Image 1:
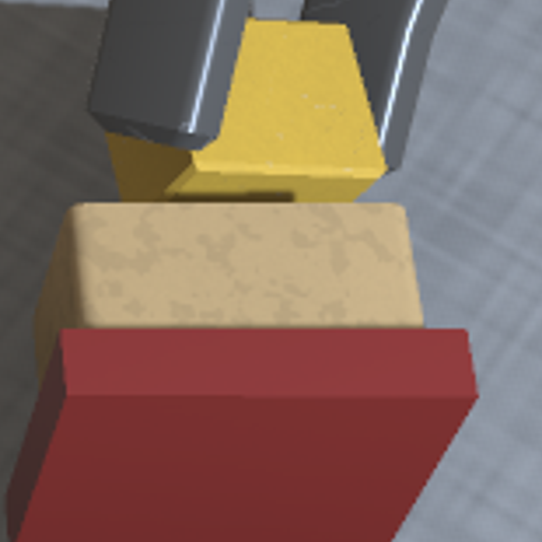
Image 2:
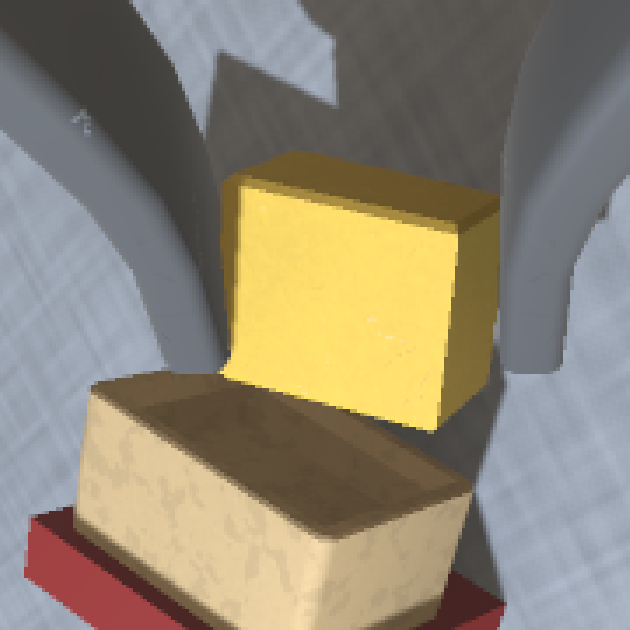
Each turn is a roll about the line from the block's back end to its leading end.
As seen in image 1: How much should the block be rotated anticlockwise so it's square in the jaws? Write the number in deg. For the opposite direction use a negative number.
-20.4

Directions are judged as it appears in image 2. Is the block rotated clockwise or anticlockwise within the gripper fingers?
clockwise

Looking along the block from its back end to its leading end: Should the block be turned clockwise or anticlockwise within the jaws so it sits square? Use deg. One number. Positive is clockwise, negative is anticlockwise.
-20.4

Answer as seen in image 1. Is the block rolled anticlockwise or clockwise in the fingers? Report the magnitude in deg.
anticlockwise, 20.4°
